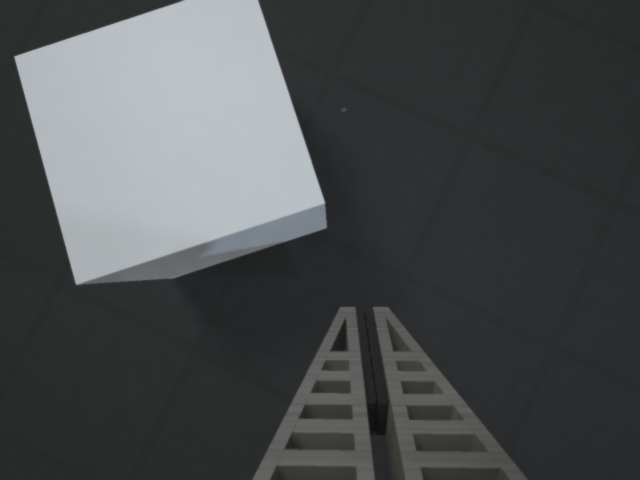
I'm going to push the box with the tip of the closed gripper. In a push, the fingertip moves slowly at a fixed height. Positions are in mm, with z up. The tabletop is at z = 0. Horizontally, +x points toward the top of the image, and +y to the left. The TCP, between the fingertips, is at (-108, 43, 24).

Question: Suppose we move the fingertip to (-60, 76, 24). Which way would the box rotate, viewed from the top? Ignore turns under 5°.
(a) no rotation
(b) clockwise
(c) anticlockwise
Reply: c

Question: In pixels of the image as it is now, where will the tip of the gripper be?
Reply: (254, 165)

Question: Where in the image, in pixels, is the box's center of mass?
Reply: (203, 160)

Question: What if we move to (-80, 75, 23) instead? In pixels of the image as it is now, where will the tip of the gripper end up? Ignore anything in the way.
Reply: (259, 228)

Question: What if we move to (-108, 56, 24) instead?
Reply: (317, 321)
